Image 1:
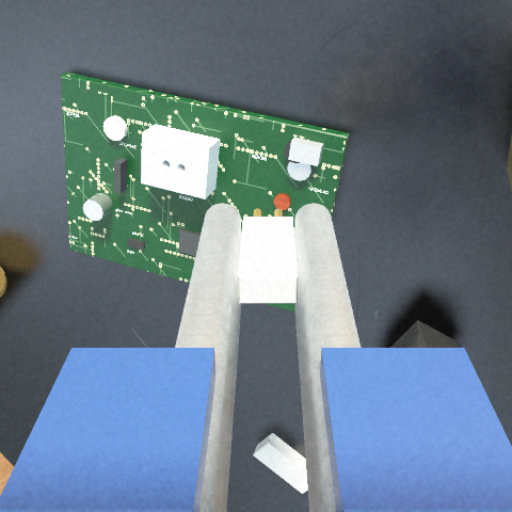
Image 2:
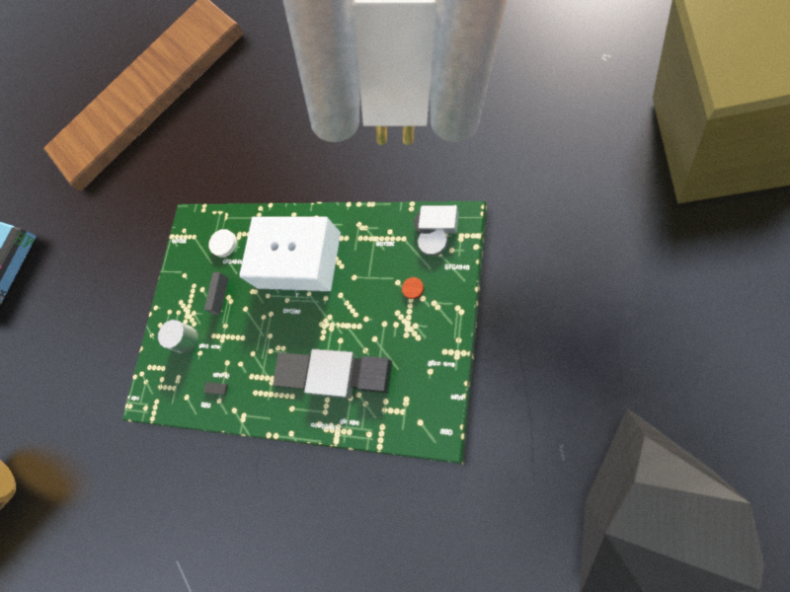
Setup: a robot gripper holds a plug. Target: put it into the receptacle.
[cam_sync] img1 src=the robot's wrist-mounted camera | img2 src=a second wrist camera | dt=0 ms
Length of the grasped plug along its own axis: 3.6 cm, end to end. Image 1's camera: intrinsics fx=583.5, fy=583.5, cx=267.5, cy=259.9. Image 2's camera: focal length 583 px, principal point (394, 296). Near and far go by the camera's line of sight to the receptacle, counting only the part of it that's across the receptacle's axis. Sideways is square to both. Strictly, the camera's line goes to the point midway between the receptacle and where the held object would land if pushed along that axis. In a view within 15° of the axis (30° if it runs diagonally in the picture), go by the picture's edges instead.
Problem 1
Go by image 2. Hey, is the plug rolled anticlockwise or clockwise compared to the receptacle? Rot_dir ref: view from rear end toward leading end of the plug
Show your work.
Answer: Across its leading end, its midline runs from (376, 140) to (413, 140)
Matched to the receptacle, that would run from (377, 138) to (412, 142)
So it's rolled about 8° anticlockwise
Answer: Anticlockwise
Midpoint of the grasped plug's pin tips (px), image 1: (267, 212)
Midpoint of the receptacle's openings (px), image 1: (173, 166)
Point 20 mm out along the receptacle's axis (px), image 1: (143, 190)
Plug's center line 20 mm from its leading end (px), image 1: (267, 250)
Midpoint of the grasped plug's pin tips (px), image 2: (394, 140)
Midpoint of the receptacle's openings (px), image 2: (282, 246)
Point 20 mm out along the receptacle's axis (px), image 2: (242, 212)
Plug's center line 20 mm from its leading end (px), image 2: (394, 68)
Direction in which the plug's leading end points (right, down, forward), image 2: [0.00, 0.32, 0.95]
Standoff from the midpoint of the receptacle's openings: 32.7 mm
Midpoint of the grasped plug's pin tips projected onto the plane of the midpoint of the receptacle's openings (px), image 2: (432, 214)
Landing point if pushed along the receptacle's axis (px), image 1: (299, 167)
